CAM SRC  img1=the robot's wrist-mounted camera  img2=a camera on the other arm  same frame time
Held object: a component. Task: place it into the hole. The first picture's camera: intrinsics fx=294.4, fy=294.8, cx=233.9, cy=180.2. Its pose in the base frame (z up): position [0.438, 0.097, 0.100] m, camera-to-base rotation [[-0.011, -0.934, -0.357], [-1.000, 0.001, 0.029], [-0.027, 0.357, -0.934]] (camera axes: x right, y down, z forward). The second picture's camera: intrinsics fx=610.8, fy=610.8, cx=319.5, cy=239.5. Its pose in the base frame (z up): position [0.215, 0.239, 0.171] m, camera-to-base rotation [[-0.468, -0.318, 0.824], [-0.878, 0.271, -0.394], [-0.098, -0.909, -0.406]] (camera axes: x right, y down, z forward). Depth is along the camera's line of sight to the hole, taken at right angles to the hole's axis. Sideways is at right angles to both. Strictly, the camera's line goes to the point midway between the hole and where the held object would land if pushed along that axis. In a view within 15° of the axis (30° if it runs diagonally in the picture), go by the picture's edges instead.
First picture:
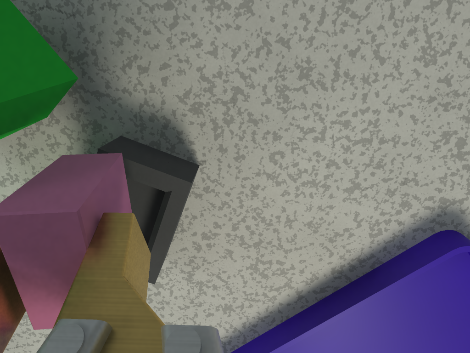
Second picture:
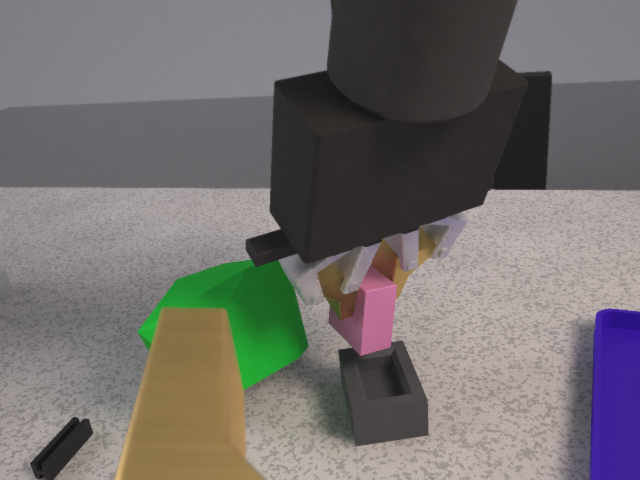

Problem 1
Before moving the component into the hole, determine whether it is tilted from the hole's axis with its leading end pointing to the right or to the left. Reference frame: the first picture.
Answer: left

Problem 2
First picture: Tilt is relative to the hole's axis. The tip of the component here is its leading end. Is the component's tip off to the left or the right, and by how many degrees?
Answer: The left, 8°

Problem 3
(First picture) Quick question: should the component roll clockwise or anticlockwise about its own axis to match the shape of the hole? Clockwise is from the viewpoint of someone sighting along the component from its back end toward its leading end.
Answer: clockwise

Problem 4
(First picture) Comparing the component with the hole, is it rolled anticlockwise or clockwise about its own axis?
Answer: anticlockwise

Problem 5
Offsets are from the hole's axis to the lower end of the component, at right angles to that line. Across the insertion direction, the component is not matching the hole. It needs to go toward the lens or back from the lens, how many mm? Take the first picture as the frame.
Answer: Back from the lens, 8.8 mm.

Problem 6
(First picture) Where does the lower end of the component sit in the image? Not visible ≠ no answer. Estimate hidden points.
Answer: [102, 200]

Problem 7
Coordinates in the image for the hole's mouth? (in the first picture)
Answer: [129, 222]

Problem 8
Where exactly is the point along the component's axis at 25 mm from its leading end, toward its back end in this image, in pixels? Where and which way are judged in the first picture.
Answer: [63, 261]

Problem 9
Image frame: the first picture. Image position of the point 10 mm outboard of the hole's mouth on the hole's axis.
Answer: [116, 239]

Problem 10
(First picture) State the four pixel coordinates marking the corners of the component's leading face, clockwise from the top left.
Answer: [63, 154], [122, 152], [137, 239], [85, 242]

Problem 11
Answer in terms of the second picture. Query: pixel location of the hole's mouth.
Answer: [379, 372]

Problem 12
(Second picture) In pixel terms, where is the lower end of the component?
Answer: [358, 335]

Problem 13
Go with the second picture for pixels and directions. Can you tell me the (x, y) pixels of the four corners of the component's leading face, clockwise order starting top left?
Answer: [328, 324], [356, 317], [390, 348], [360, 356]

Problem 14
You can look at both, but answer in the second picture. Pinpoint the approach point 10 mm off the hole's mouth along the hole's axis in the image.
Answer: [378, 352]

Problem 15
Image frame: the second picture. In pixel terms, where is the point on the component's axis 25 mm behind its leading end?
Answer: [362, 282]

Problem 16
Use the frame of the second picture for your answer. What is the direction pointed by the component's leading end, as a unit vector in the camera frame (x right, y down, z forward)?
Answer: [-0.04, 0.92, 0.40]

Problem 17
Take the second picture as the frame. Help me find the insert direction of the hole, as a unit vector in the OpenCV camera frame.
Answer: [0.10, 0.91, 0.41]

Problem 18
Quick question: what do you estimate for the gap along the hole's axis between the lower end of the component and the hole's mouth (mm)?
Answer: 11.4 mm

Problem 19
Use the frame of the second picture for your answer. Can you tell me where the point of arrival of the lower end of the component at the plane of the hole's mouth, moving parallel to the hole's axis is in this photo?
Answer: [360, 358]

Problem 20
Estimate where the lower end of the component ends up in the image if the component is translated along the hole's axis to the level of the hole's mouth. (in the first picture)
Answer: [119, 184]

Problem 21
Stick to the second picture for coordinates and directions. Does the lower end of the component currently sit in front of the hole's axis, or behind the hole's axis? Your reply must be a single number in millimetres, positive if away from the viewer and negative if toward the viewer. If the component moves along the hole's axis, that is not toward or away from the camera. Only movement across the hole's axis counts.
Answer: 10.9

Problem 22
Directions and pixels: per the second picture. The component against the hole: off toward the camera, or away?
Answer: away
